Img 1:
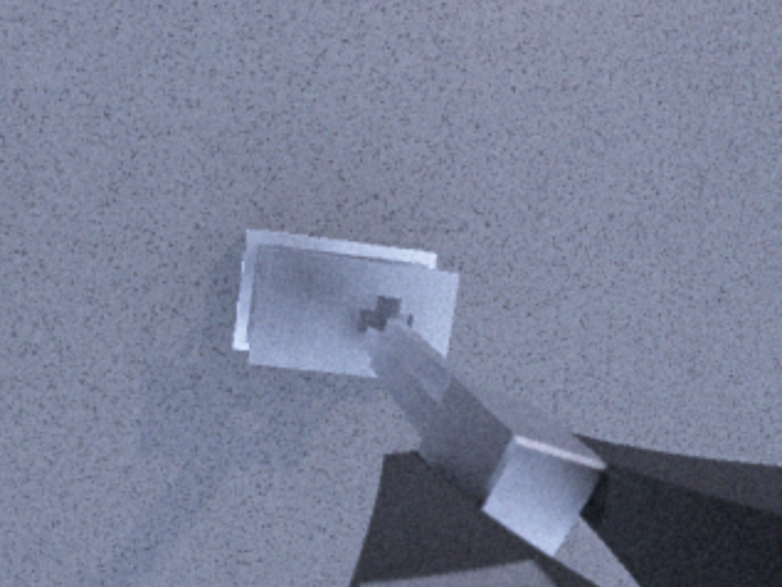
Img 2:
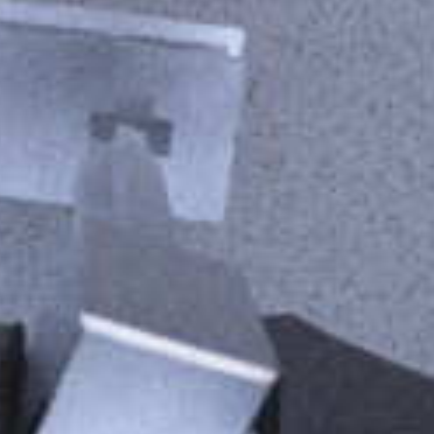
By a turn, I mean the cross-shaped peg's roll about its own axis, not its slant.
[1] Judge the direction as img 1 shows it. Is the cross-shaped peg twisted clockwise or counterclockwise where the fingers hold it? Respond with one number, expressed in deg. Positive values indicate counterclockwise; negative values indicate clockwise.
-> -23
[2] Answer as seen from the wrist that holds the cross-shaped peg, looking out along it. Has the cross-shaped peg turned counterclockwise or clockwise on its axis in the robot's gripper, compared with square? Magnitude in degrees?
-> clockwise, 23°
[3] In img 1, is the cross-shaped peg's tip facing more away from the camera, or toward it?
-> away
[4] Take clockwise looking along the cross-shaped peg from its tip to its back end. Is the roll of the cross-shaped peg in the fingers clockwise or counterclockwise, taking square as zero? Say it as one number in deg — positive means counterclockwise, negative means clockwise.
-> 23
